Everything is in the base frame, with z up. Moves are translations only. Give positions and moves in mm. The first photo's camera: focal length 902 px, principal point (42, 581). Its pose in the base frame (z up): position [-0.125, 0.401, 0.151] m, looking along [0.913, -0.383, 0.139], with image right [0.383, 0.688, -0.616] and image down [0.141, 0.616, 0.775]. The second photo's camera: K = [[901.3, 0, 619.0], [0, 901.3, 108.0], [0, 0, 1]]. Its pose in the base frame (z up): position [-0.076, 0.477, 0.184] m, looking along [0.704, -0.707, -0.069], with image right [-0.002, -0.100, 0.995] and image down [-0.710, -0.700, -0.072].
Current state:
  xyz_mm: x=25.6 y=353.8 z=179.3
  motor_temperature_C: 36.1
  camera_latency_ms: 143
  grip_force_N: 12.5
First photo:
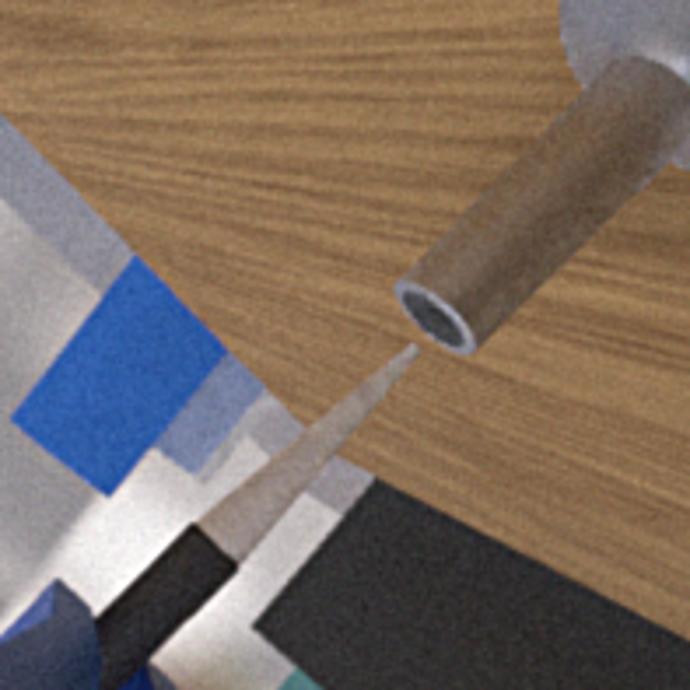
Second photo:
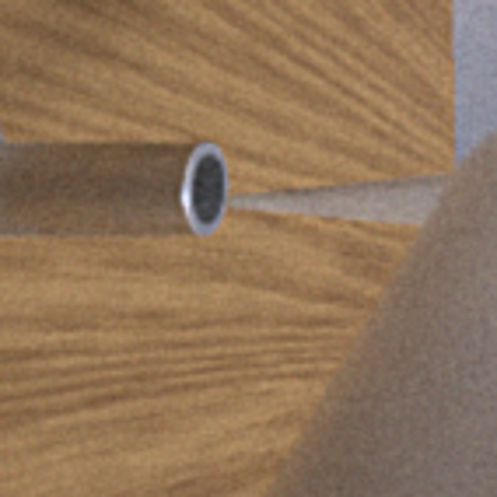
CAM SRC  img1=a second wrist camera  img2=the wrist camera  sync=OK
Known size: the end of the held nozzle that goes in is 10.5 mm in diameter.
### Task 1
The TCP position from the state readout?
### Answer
x=25.6 y=353.8 z=179.3
